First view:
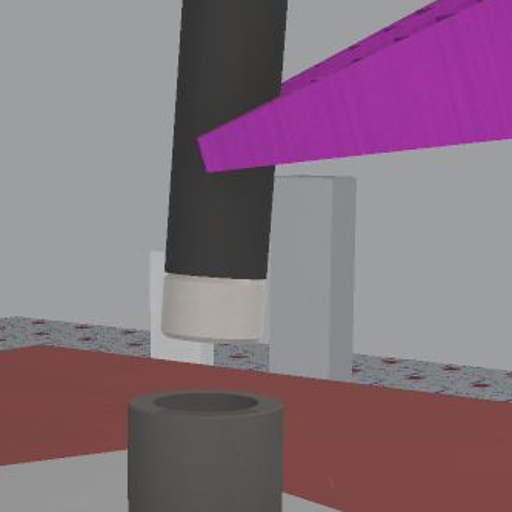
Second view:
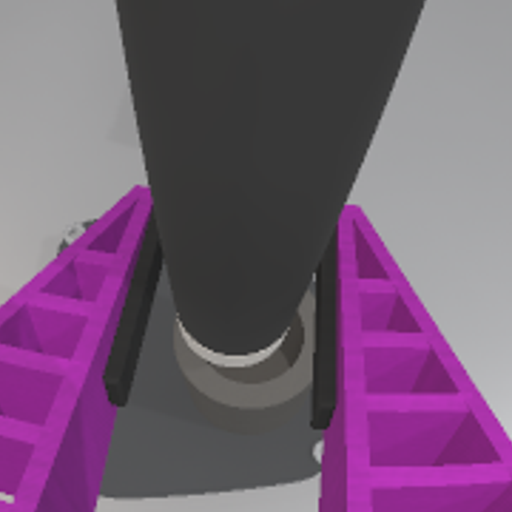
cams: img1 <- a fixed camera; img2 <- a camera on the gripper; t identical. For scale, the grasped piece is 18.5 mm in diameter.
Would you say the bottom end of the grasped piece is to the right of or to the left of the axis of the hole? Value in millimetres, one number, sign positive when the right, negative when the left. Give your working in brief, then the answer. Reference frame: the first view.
Bottom at [210, 339], hole at [205, 402]
Gap along the axis ≈ 12.1 mm
Pushed straight in, it lands at [210, 404]
Its miss has a component of 5.1 px to the right
Scale that way ≈ 5.45 px/mm
Offset = 5.1 / 5.45 = 0.9 mm
Final answer: +0.9
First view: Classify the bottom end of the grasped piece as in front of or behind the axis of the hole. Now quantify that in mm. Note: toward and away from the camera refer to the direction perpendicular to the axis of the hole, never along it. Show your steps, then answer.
The first view: bottom at [210, 339], hole at [205, 402]
The second view: bottom at [233, 315], hole at [251, 334]
Let g be the gap along the axis, d the offset away from the first view's camera, and s the offset to the right in the first view
s ≈ 0.9 mm
In the first view it looks 11.4 mm out along the axis: 0.98 g + 0.18 d = 11.4
In the second view it looks -3.0 mm across the axis (right is positive): 0.98 d - 0.17 s = -3.0
Solving: g = 12.2 mm, d = -2.9 mm
Final answer: in front, 2.9 mm
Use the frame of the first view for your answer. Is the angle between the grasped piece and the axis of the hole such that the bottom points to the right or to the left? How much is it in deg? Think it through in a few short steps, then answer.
Bottom at [210, 339]
50 mm back along its center line: [231, 56]
If it were straight, that would be at [212, 54]
The difference has a component of 18.9 px to the right
At about 5.69 px/mm, that's 18.9 / 5.69 = 3.3 mm
Its upper end leans asin(3.3 / 50) = 4° that way, so its bottom points to the left
Final answer: left, 4°
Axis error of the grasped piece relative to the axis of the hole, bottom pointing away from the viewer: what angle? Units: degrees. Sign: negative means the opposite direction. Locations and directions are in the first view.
-3
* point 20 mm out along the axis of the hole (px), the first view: [206, 293]
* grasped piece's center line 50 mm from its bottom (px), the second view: [246, 194]
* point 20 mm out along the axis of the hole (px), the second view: [252, 298]
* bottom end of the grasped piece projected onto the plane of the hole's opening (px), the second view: [234, 335]
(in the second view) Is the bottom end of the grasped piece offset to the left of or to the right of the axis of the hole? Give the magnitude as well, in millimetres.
left, 3.0 mm
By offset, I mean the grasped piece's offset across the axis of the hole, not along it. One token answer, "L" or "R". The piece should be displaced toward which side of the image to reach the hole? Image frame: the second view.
R
